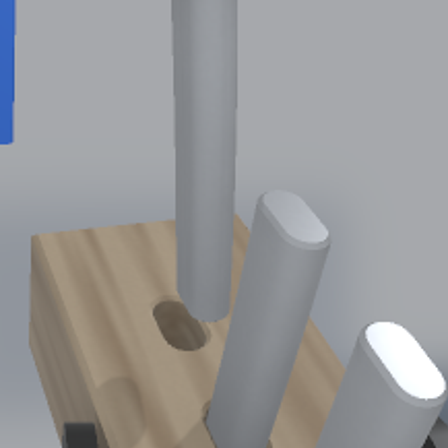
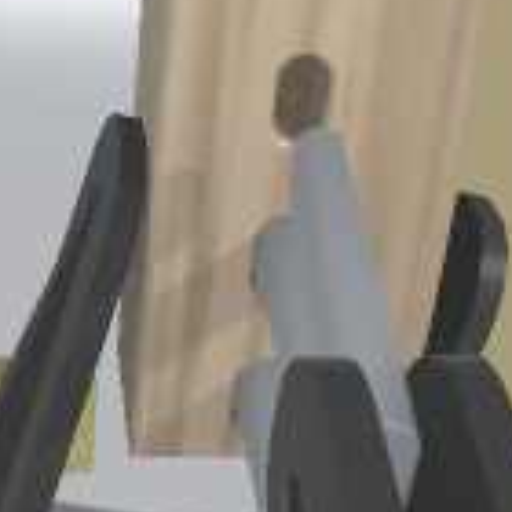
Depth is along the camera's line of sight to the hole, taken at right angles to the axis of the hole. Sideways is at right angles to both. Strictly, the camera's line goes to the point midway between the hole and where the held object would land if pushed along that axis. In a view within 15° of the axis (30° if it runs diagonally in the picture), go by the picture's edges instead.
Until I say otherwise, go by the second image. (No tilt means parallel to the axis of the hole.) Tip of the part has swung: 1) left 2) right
2
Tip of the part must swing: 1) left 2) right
1
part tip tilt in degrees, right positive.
3.6
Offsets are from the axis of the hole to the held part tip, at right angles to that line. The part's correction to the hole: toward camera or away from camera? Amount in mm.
Toward camera, 3.7 mm.
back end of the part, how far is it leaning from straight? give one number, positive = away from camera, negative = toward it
-7.0°
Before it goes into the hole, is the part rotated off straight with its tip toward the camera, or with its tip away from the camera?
It's rotated with its tip away from the camera.
